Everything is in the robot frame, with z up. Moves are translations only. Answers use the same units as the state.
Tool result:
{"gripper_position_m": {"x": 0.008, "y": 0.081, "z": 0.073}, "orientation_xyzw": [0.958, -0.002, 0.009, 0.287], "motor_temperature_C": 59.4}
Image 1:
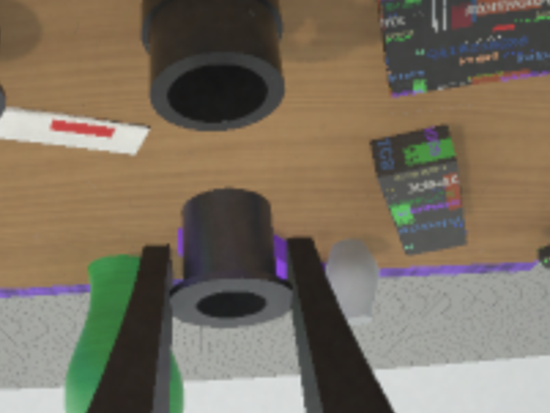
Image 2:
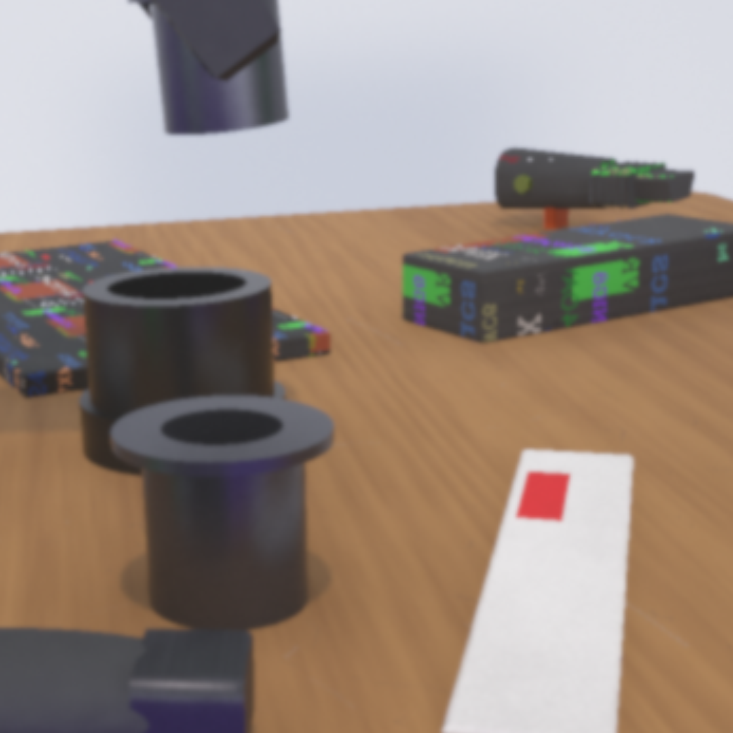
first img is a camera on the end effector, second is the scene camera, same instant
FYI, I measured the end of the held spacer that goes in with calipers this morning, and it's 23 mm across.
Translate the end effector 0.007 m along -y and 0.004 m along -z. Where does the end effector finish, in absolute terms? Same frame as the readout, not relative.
{"x": 0.008, "y": 0.074, "z": 0.069}
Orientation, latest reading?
[0.958, -0.002, 0.009, 0.287]
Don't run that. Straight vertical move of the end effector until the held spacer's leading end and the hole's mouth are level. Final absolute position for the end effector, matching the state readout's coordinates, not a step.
{"x": 0.008, "y": 0.081, "z": 0.044}
